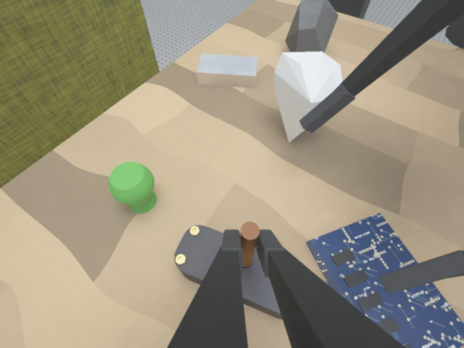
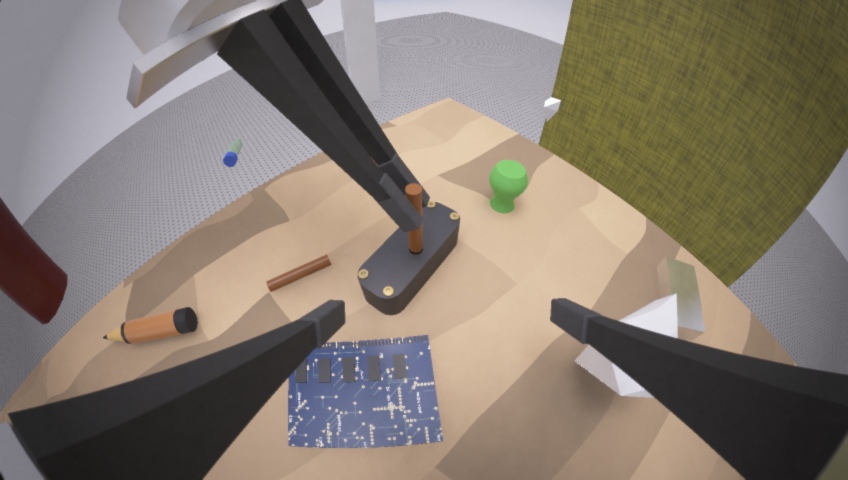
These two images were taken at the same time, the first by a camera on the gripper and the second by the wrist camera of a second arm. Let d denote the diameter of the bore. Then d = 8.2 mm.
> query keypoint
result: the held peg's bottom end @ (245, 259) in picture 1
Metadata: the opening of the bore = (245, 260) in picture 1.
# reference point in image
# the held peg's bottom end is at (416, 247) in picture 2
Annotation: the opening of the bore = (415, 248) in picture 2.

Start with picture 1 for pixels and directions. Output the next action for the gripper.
It's lined up and straight, so slide it straight in.
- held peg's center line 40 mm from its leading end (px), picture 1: (249, 235)
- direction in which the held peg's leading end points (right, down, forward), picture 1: [0.00, 0.55, 0.84]
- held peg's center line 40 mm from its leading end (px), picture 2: (413, 197)
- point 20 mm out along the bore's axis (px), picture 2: (415, 226)
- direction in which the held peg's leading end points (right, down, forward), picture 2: [-0.01, 0.62, 0.78]
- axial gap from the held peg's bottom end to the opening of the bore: 1.8 mm
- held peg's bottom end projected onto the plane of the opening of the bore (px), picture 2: (416, 248)
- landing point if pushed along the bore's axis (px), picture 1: (245, 260)
